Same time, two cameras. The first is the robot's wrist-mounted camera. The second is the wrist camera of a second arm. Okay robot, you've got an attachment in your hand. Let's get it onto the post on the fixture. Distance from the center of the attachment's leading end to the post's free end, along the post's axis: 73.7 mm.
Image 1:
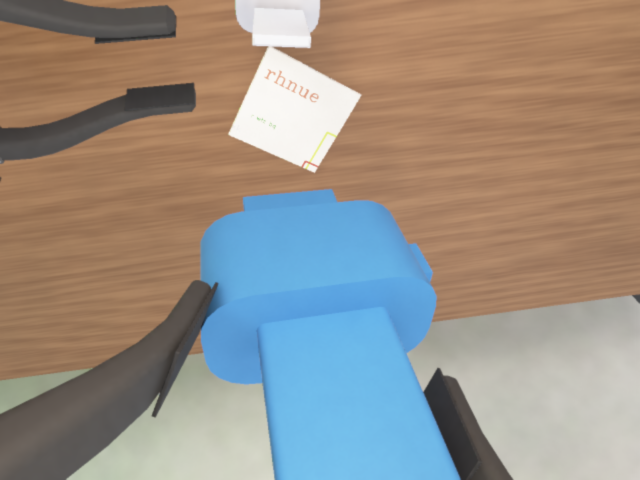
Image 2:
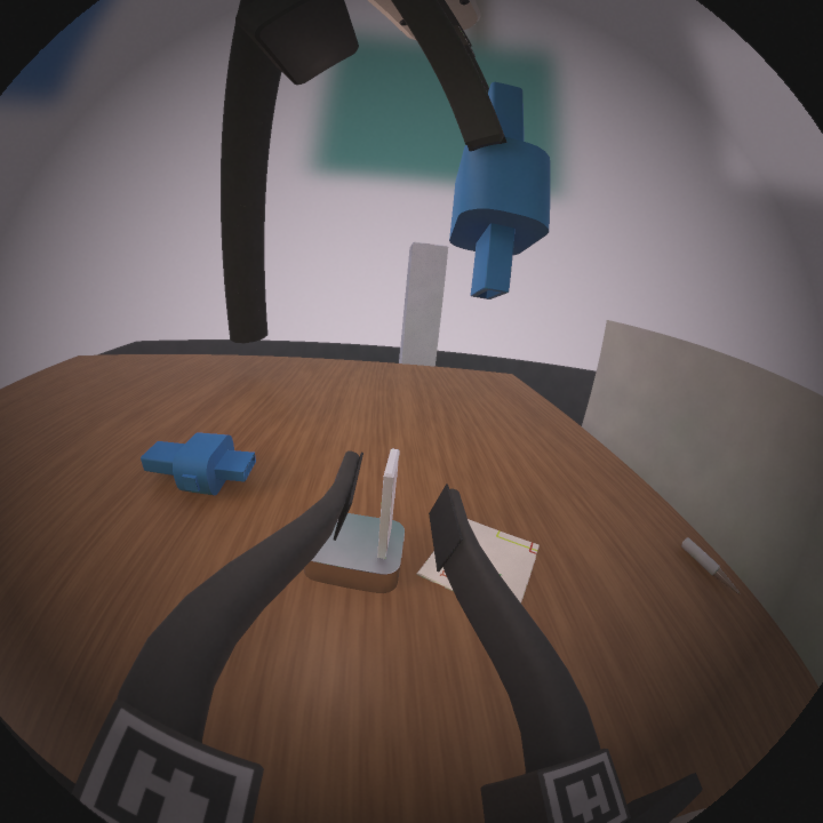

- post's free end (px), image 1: (281, 41)
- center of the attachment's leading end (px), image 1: (288, 204)
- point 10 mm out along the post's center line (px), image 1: (282, 48)
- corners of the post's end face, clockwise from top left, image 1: (253, 36), (310, 38), (309, 47), (253, 45)
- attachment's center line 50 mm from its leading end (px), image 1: (321, 326)
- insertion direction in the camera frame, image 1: [-0.10, -0.62, 0.78]
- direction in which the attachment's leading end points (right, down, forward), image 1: [-0.21, -0.63, 0.75]
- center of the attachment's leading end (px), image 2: (487, 294)
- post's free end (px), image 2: (392, 460)
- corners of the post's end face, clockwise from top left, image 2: (391, 447), (399, 448), (393, 475), (384, 473)
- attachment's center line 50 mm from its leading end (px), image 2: (497, 177)
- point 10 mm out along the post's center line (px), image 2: (394, 440)
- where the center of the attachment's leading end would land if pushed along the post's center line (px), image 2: (458, 468)
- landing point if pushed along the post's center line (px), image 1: (281, 111)
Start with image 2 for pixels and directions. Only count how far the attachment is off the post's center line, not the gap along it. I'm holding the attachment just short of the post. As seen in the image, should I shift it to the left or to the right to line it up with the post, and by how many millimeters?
To the left, 29.3 mm
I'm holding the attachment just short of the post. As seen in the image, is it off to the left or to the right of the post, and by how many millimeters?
To the right, 29.3 mm
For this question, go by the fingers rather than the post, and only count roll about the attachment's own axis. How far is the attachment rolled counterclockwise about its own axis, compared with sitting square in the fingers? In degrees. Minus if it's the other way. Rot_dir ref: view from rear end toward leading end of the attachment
21
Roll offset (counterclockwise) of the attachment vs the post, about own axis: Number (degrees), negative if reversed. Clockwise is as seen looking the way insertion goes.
2
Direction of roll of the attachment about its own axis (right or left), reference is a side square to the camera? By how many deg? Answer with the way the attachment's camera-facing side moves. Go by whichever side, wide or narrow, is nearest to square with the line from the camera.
right, 12°
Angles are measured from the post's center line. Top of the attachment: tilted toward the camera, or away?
Away
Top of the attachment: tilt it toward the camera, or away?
Toward
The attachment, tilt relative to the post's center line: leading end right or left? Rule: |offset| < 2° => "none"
none
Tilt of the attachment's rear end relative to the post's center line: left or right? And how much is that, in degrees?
right, 1°
